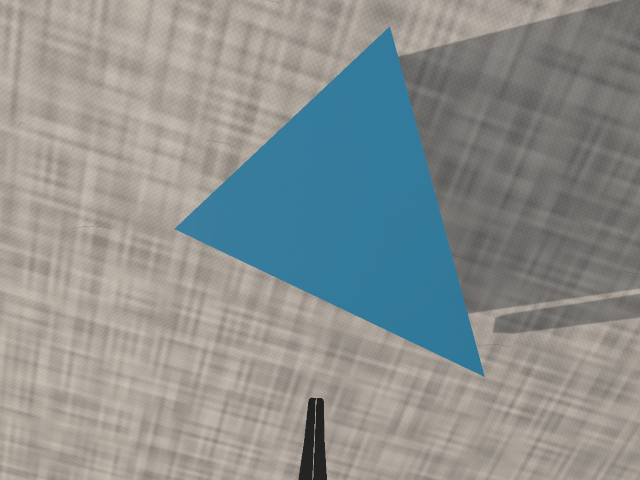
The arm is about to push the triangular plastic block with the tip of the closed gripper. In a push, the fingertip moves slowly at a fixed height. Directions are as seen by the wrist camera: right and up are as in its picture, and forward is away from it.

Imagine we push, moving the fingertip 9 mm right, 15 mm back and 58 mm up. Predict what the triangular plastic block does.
It slides along with almost no turn.
